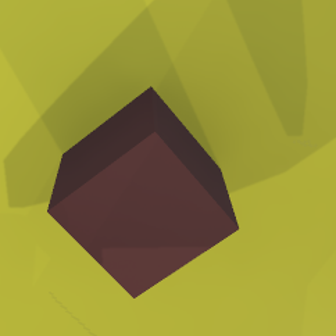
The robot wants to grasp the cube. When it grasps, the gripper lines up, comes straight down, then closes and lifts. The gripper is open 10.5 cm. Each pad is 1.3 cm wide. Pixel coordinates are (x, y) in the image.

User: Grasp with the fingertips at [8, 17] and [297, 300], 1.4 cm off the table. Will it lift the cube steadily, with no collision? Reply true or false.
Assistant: true
